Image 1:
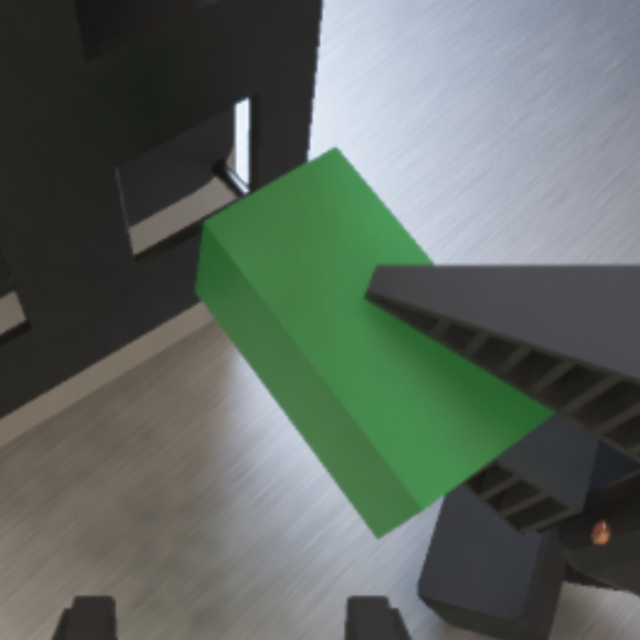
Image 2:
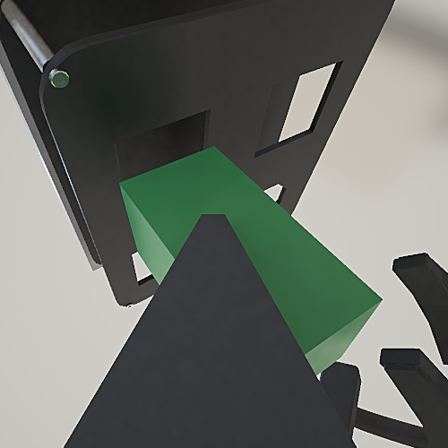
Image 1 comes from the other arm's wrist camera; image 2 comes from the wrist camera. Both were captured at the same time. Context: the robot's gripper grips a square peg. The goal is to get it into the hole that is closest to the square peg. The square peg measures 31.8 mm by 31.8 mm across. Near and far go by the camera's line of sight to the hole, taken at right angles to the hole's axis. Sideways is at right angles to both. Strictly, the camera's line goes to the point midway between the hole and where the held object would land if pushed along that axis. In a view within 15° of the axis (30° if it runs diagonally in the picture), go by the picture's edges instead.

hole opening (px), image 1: (193, 186)
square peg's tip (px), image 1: (261, 222)
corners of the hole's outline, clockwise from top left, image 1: (120, 169), (256, 98), (254, 199), (137, 265)
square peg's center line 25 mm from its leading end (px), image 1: (333, 315)
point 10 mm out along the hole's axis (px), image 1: (220, 216)
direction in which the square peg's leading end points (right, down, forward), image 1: [-0.57, -0.78, 0.26]
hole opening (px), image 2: (166, 164)
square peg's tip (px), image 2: (174, 202)
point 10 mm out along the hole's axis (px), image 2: (180, 183)
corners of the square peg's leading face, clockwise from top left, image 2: (118, 183), (214, 145), (214, 217), (138, 253)
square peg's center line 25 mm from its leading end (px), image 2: (215, 252)
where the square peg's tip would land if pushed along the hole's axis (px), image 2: (150, 170)
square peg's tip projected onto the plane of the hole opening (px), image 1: (217, 173)

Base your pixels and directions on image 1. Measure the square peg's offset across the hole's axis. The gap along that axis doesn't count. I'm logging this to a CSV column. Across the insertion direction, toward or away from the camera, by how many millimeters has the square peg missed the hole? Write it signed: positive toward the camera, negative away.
-2.7

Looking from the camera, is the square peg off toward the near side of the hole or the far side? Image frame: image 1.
Far side

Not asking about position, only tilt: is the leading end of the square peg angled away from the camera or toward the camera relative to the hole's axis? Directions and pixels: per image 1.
toward

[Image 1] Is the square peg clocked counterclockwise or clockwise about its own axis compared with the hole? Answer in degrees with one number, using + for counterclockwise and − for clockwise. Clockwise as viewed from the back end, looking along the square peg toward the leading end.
0.0

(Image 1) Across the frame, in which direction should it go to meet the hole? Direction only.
left

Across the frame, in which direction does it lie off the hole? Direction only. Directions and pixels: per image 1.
right
